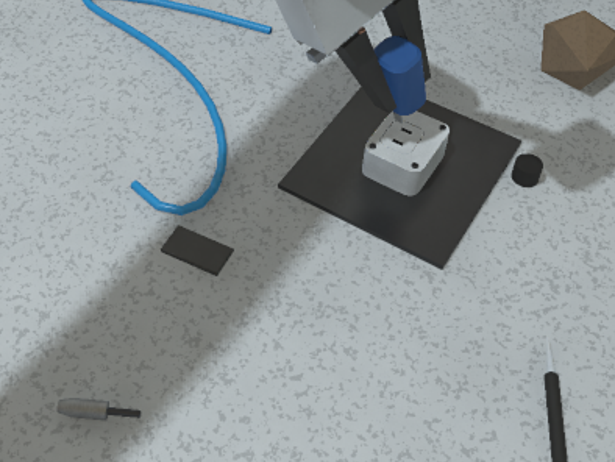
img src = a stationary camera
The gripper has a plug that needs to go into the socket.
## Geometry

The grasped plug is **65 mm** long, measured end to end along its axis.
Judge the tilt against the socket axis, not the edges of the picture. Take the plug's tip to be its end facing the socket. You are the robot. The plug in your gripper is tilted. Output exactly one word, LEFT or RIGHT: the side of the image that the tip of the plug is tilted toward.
RIGHT
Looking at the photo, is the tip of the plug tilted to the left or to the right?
To the right.
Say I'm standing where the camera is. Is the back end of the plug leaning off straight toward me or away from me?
Toward
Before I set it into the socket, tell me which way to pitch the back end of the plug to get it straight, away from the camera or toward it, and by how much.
Away from the camera by 13°
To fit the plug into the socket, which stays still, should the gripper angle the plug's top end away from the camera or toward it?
Angle the top end 13 degrees away from the camera.
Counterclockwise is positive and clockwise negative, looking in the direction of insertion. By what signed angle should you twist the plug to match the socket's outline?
+17°
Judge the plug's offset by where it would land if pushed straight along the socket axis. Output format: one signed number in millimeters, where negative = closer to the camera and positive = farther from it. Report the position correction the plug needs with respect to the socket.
-5
